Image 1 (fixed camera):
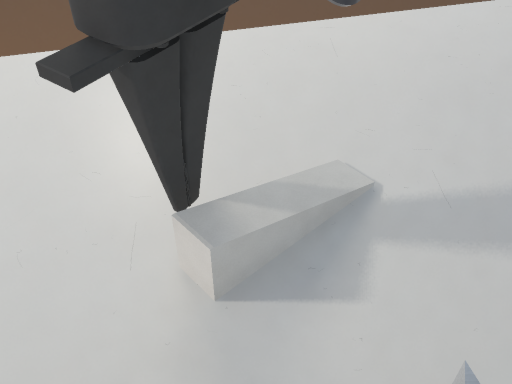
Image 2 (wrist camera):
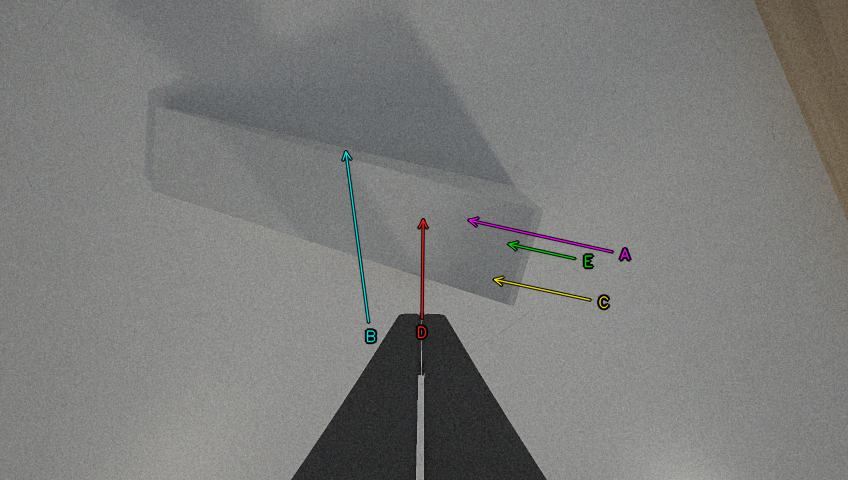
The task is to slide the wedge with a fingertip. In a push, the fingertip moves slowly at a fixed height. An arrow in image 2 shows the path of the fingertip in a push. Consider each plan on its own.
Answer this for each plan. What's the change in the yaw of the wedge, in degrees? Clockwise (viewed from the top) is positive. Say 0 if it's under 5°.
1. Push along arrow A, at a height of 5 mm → 0
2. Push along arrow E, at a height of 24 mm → 0
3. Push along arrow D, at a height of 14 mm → -14
